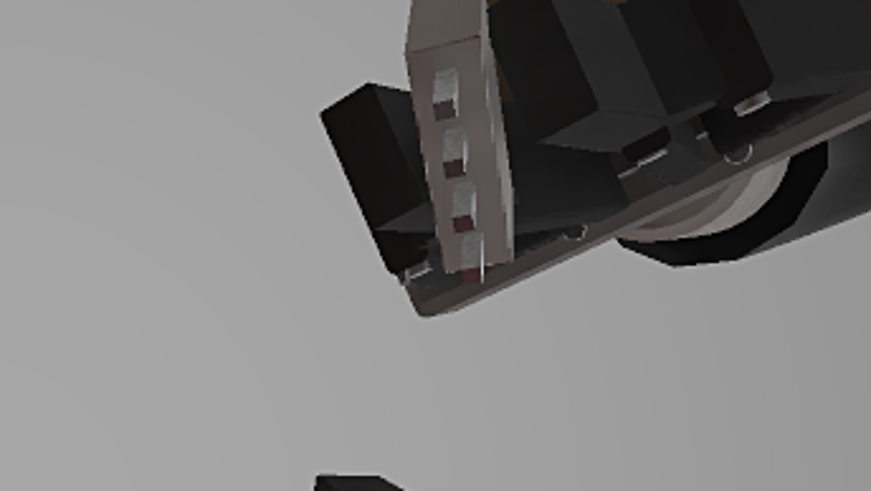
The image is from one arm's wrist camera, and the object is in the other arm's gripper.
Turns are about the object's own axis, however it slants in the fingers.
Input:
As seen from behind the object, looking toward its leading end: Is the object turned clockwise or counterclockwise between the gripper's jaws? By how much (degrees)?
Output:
Counterclockwise, 20 degrees

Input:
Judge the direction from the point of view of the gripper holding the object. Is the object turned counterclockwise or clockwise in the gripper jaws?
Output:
Counterclockwise

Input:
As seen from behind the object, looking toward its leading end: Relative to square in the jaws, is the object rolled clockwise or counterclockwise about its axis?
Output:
Counterclockwise

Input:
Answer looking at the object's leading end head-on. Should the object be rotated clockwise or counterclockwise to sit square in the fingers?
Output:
Counterclockwise
